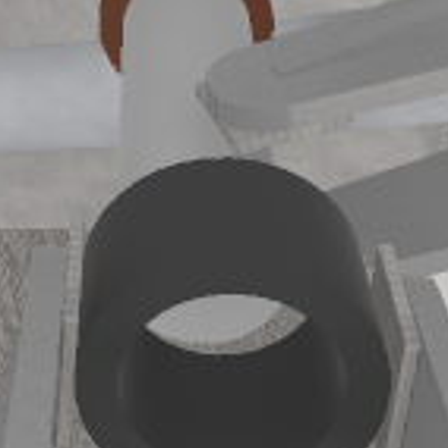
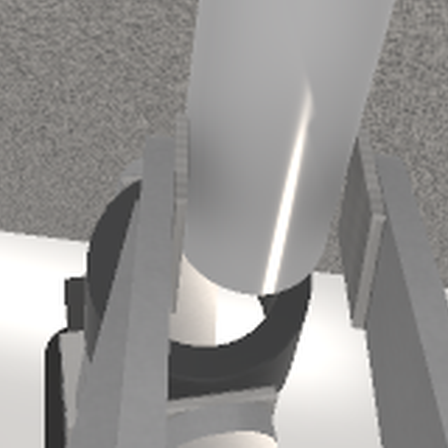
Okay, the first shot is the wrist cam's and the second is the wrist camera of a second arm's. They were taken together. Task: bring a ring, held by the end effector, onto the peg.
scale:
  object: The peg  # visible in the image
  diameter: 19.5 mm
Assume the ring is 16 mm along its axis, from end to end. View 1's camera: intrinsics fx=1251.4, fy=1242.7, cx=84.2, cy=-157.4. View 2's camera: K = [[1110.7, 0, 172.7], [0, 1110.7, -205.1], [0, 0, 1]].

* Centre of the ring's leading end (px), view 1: (221, 274)
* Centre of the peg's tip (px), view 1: (202, 273)
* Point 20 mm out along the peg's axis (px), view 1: (212, 410)
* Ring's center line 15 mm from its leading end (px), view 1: (230, 381)
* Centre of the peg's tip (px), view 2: (249, 219)
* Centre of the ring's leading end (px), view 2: (199, 264)
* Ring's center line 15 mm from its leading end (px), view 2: (190, 322)
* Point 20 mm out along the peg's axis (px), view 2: (233, 300)
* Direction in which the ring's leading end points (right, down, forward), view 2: [0.07, -0.79, -0.61]
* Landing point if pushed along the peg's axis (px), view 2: (204, 232)
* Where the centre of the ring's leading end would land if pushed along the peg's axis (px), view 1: (217, 229)
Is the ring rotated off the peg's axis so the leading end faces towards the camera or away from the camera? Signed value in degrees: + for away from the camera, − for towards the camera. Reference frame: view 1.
0
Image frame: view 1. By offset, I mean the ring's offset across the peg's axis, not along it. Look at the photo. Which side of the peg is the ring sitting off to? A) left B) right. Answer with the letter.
B
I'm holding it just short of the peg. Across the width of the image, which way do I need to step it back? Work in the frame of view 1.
To the left.
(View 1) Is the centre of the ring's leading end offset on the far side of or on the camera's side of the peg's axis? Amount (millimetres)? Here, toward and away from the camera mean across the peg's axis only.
Camera's side, 6 mm
